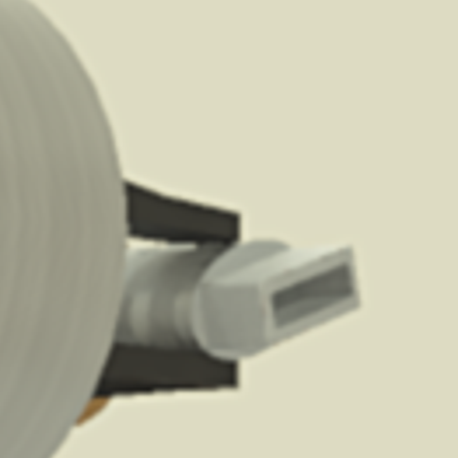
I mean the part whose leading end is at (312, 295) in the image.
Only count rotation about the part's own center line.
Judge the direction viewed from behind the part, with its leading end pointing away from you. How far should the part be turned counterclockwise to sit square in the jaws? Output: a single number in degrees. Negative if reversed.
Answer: +16
